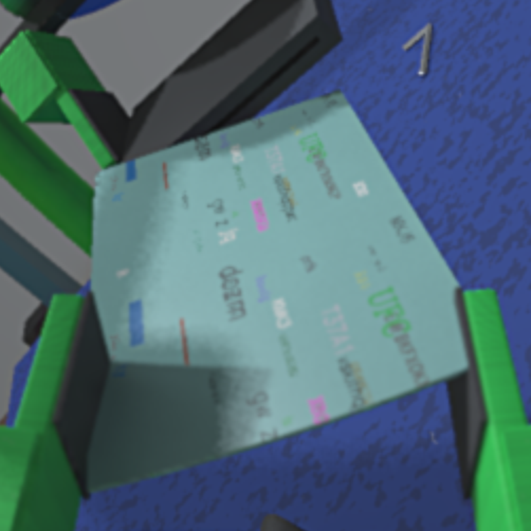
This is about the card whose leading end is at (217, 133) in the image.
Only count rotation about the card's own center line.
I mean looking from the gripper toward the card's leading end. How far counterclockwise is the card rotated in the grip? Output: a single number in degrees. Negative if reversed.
15
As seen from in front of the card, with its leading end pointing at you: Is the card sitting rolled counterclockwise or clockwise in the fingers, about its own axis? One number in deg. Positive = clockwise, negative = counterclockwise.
15
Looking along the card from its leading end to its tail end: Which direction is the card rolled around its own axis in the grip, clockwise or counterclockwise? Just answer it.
clockwise
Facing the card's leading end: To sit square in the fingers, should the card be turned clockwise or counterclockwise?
counterclockwise
